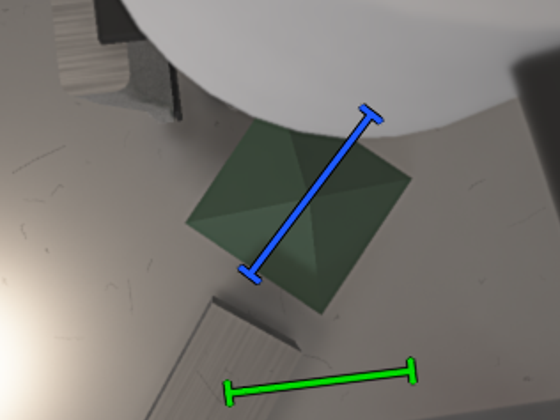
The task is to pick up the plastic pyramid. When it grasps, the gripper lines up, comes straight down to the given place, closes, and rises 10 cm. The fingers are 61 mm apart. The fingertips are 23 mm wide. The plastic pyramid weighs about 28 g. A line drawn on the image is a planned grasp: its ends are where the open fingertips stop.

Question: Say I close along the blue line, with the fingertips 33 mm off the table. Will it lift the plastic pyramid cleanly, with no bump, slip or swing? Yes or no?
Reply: No
